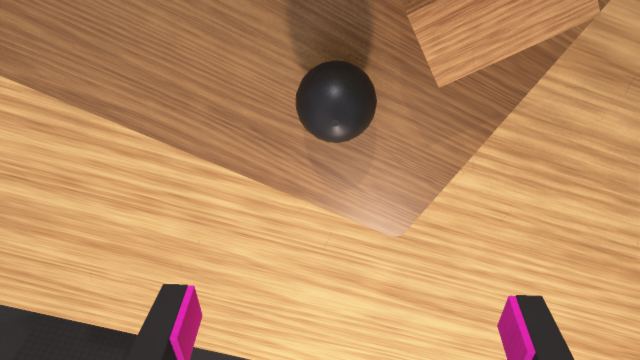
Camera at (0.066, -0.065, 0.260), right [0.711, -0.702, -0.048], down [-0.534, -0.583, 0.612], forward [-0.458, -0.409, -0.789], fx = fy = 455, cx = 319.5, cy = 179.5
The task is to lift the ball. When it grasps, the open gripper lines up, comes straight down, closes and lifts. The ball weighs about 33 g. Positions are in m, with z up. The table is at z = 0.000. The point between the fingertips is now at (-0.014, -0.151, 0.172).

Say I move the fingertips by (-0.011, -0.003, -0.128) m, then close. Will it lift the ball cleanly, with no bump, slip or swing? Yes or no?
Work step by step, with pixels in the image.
Open fingertips: (251, 120) and (423, 123)
Their height above the table: 0.045 m
Way in: clear.
The fingers overlap it by 0.002 m from their tips.
They meet a corner or a slope.
That's too steep for friction to hold.
Answer: No

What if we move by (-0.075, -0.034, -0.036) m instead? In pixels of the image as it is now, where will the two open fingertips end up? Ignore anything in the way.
(184, 337) and (380, 344)

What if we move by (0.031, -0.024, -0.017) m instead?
(324, 253) and (613, 261)
